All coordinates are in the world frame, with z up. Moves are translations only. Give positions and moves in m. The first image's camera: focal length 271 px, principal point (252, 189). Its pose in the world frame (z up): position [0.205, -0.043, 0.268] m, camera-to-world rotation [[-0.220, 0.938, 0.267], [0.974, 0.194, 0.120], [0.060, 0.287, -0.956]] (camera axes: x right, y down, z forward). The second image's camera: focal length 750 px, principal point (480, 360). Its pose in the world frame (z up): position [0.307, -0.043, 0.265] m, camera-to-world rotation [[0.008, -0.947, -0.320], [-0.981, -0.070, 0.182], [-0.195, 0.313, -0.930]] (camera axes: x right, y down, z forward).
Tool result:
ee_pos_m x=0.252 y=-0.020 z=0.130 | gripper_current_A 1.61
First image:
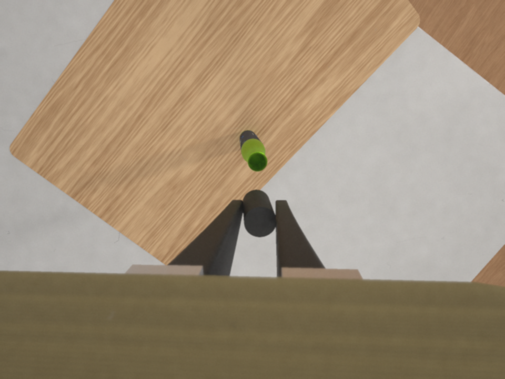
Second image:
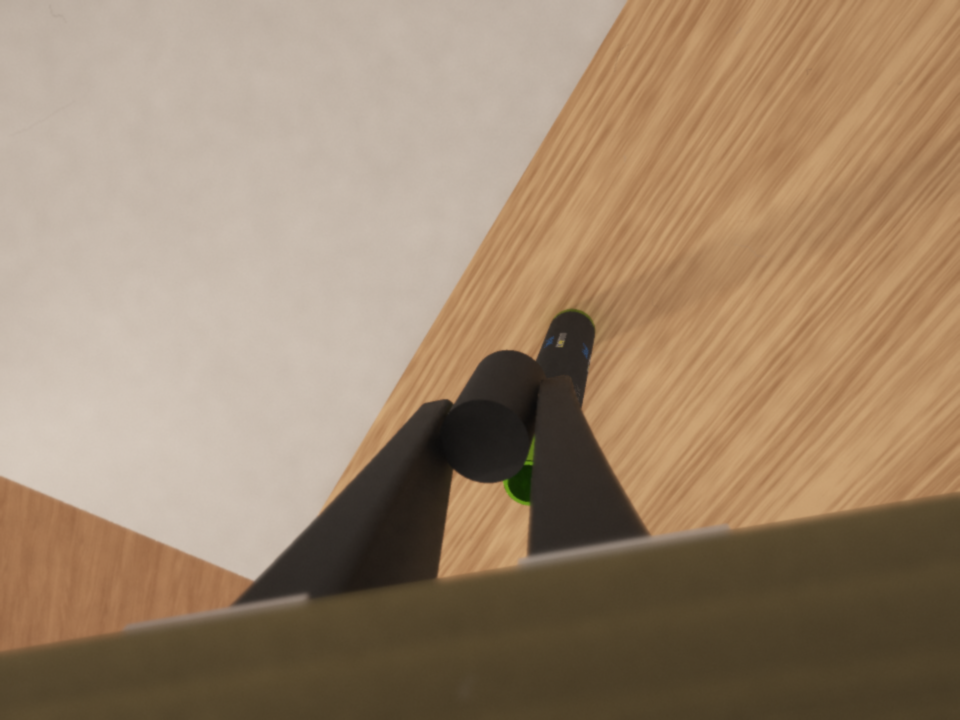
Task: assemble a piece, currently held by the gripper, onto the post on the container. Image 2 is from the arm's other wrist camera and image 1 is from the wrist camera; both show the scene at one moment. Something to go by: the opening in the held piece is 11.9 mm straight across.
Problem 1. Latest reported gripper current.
1.61 A

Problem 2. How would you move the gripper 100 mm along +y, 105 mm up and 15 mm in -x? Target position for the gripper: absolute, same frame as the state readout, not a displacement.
x=0.237 y=0.080 z=0.235

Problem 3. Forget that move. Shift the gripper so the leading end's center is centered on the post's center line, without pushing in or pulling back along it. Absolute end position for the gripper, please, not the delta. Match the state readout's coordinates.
x=0.229 y=-0.024 z=0.130
